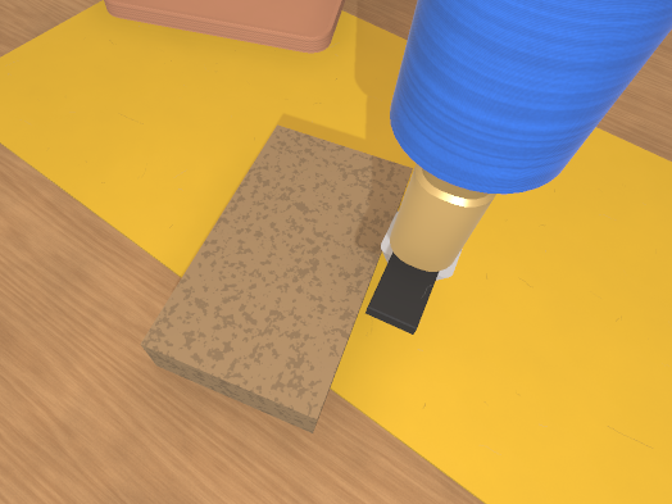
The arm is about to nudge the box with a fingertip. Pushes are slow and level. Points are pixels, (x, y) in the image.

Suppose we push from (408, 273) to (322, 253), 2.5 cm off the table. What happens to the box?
It slides along with almost no turn.
